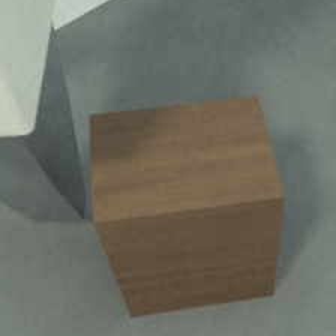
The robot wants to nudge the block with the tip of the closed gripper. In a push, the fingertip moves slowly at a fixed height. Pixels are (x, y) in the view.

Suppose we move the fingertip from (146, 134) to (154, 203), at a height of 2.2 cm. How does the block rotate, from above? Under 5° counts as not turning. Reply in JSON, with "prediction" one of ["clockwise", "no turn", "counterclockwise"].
{"prediction": "counterclockwise"}
